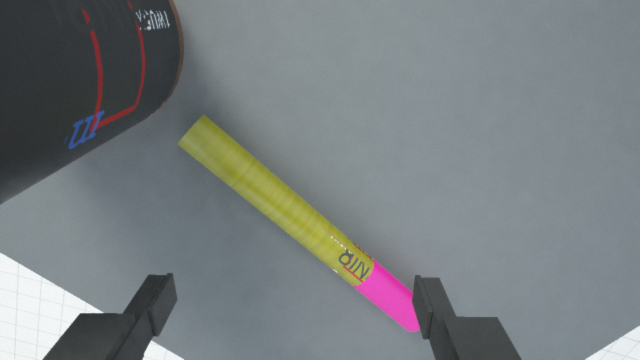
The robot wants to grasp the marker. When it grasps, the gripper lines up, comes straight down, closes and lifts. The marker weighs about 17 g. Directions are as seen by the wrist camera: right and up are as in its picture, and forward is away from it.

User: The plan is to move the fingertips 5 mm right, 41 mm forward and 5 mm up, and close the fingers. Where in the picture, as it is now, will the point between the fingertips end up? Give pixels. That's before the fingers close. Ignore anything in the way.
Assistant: (311, 251)

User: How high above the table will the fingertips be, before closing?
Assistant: 5 mm

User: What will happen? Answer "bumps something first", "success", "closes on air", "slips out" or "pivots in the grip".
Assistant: success
